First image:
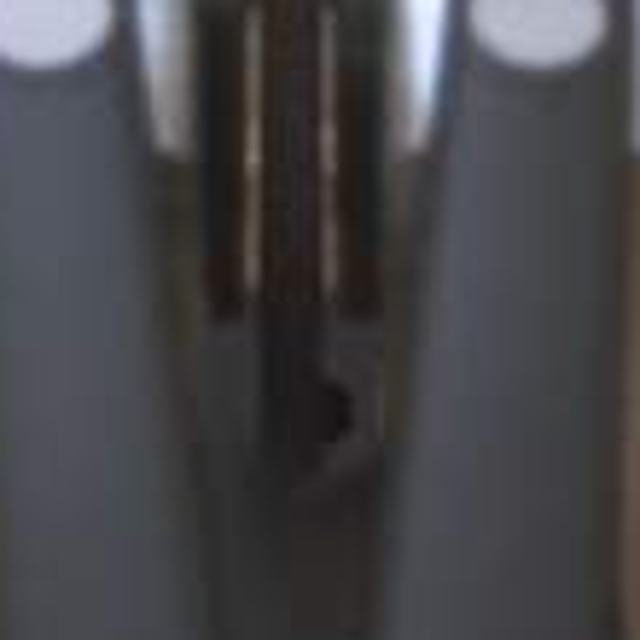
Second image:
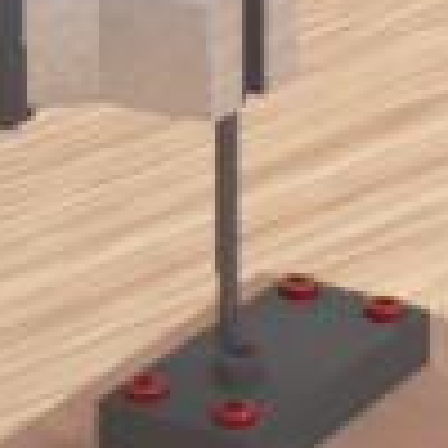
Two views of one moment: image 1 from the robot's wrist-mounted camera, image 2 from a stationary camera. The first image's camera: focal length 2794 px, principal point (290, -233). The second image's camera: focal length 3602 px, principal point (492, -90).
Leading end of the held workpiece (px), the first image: (290, 456)
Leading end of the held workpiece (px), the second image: (228, 342)
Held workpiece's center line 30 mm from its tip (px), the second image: (227, 166)
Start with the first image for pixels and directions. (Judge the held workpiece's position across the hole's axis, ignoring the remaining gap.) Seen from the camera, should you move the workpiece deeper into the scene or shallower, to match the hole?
Deeper
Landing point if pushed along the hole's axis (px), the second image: (228, 343)
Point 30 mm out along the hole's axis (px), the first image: (328, 75)
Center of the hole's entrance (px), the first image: (316, 411)
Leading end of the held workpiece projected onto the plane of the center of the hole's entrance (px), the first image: (290, 457)
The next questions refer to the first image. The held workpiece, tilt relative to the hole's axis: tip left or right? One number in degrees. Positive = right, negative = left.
+0.9
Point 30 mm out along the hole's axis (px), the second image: (235, 175)
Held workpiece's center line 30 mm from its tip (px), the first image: (290, 117)
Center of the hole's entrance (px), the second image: (239, 351)
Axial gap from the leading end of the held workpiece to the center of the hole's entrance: 0.2 mm
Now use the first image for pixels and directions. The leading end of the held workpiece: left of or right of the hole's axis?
Left
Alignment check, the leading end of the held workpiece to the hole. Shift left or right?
Right
